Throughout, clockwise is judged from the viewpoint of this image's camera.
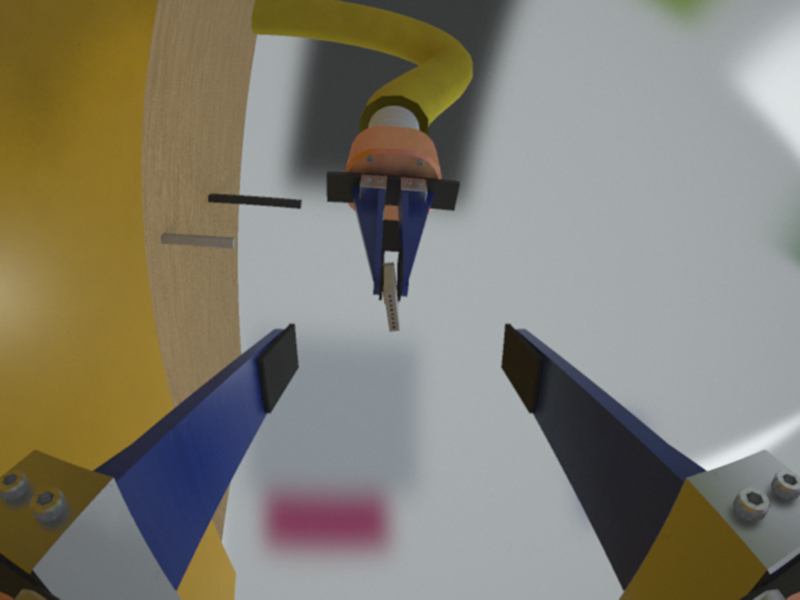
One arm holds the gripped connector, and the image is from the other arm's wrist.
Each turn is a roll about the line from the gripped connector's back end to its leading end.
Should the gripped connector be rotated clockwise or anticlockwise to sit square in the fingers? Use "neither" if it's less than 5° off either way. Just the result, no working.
Clockwise
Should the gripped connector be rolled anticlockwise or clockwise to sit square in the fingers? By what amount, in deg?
Clockwise, 11°
